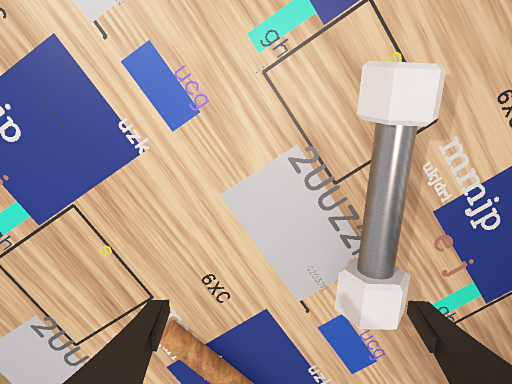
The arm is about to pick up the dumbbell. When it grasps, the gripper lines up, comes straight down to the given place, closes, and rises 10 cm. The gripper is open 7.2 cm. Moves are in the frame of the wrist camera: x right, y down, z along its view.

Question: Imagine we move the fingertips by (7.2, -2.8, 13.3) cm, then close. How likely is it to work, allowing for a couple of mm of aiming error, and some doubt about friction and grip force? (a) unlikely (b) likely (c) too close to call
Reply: c

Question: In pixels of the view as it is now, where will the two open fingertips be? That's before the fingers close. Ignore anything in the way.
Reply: (328, 202) and (444, 203)

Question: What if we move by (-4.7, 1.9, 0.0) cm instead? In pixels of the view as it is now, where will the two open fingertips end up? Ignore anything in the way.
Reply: (16, 368) and (253, 369)

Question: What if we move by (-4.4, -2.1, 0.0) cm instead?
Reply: (25, 237) and (262, 238)
